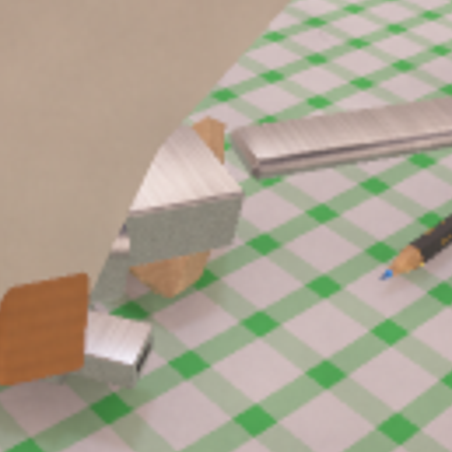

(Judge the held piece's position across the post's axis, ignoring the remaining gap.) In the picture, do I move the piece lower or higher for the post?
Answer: Move it higher in the picture.
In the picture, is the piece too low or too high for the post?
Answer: It's too low in the picture.
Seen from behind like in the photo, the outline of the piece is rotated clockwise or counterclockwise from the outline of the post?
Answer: clockwise
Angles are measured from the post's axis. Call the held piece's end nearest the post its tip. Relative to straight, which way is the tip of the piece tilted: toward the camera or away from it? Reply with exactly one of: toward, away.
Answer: away
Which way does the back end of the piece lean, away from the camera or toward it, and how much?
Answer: Toward the camera, 11 degrees.
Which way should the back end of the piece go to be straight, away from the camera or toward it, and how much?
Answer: Away from the camera, 11 degrees.
